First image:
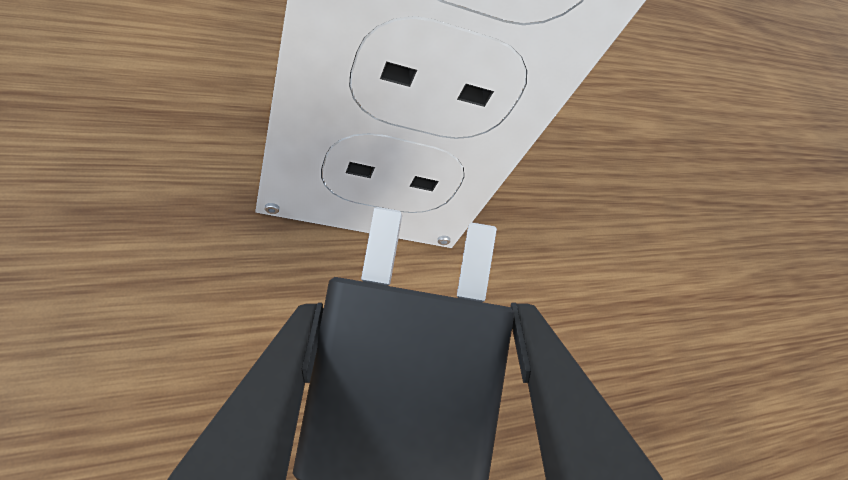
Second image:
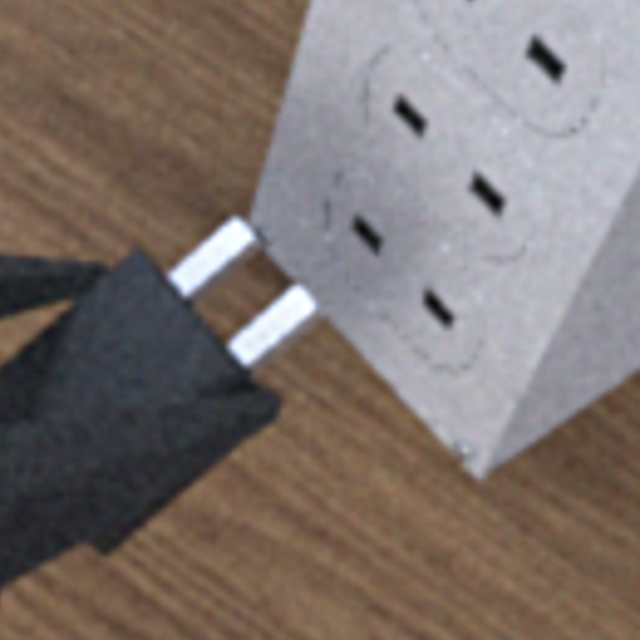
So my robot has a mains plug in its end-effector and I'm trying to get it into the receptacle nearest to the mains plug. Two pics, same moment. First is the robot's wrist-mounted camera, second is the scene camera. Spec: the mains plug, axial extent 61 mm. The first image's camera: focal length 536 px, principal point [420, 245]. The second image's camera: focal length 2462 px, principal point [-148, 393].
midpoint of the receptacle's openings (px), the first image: [437, 85]
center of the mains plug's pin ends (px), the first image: [435, 217]
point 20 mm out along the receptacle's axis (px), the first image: [439, 141]
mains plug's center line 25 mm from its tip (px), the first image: [417, 324]
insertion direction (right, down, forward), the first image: [0.00, -0.86, 0.52]
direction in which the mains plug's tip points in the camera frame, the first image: [0.17, -0.98, 0.10]
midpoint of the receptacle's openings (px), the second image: [448, 154]
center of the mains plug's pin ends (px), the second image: [281, 264]
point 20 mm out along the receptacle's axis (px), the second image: [369, 204]
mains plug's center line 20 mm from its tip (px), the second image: [199, 334]
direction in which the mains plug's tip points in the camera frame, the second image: [0.75, -0.65, -0.14]
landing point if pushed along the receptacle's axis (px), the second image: [444, 162]
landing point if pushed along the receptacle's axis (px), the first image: [433, 92]
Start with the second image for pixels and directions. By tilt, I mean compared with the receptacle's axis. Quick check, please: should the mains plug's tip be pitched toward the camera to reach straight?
No
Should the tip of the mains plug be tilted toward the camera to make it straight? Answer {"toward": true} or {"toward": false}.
{"toward": false}
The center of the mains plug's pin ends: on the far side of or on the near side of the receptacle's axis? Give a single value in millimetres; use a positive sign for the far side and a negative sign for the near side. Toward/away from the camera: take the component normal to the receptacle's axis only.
2.6
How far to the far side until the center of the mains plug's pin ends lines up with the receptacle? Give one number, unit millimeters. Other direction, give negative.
-2.6
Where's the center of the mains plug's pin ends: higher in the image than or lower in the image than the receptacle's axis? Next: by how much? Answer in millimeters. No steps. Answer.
lower, 0.8 mm
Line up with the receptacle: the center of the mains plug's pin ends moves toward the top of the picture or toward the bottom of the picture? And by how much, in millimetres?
up, 0.8 mm
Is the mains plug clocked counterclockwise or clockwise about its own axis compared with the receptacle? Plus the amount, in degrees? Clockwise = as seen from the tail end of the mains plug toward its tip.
counterclockwise, 19 deg
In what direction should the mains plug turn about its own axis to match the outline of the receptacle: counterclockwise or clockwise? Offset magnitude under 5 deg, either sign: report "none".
clockwise
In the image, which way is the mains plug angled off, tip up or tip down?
Tip up
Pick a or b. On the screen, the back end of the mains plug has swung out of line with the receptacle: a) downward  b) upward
a
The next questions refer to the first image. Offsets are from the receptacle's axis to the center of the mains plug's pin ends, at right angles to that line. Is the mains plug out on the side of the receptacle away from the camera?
Yes
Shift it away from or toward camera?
Toward
